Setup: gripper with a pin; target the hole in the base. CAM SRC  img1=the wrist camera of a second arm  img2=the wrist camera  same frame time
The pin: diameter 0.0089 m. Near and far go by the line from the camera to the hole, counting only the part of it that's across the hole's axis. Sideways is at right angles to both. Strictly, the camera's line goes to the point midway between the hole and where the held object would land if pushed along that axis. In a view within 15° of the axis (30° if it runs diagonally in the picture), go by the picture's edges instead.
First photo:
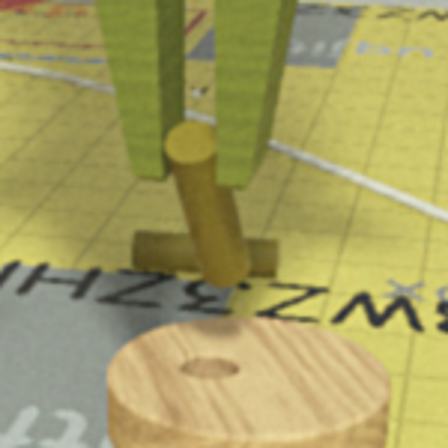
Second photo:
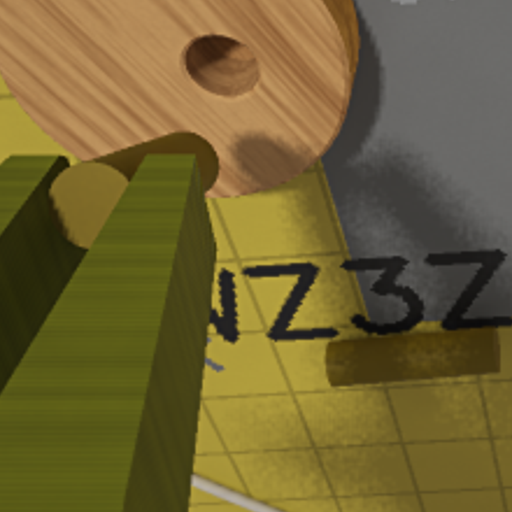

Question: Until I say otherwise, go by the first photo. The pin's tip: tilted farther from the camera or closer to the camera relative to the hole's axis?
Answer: Farther
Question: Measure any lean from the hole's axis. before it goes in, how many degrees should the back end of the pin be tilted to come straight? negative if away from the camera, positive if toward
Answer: -31°
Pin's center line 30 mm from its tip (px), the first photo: (195, 152)
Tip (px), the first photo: (225, 267)
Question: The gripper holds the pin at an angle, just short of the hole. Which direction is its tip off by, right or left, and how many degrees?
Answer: Right, 10 degrees
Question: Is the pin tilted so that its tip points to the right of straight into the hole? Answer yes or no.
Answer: yes
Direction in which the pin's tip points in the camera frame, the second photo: [-0.04, -0.19, 0.98]
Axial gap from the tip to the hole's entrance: 18 mm
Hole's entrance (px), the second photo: (221, 69)
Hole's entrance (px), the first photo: (210, 365)
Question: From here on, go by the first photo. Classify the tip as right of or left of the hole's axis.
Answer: Right
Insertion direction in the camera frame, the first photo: [-0.01, 0.92, 0.40]
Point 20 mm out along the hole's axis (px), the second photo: (187, 158)
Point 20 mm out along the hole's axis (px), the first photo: (213, 260)
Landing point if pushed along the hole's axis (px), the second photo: (215, 85)
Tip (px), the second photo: (184, 165)
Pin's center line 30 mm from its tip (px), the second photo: (102, 201)
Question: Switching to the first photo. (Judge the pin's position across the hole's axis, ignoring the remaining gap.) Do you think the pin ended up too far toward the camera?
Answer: No
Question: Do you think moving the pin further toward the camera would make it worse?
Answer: No
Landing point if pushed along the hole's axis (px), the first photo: (222, 360)
